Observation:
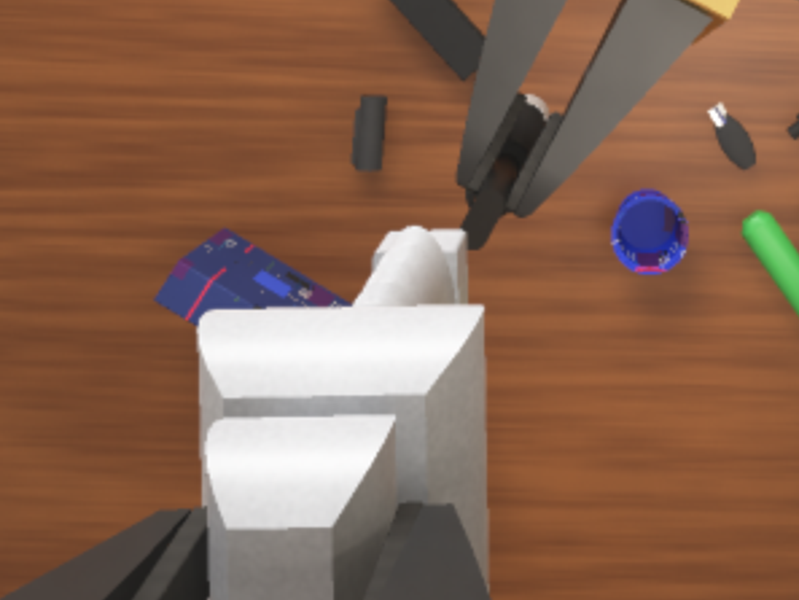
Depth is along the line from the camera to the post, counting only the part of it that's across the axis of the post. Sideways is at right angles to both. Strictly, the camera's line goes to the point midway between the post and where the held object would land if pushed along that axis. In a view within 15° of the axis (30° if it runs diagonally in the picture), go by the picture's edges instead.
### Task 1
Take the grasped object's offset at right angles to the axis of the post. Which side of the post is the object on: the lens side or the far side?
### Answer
the lens side
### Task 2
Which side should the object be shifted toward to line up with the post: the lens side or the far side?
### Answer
the far side
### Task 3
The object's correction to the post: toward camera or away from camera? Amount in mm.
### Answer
Away from camera, 4 mm.
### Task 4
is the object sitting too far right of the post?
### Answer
no
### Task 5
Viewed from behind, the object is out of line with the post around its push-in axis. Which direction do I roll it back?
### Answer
Clockwise
